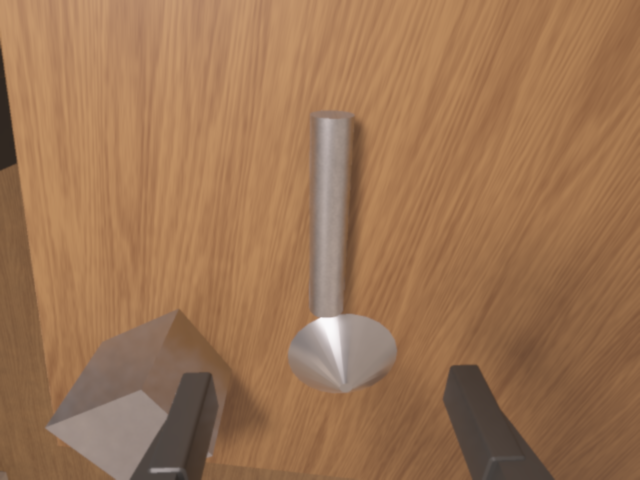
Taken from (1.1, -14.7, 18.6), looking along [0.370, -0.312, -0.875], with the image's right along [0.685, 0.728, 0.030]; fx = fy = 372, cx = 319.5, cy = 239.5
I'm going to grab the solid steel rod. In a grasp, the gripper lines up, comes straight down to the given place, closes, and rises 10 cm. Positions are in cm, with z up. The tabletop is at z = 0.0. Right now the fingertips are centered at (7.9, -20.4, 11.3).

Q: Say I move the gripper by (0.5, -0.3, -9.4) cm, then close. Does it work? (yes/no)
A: no

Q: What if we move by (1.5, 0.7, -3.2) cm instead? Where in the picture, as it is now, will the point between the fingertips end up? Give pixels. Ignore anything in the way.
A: (367, 325)

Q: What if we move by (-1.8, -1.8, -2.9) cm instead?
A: (253, 318)

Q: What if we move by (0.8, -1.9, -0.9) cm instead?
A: (304, 402)

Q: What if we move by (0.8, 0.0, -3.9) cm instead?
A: (339, 311)
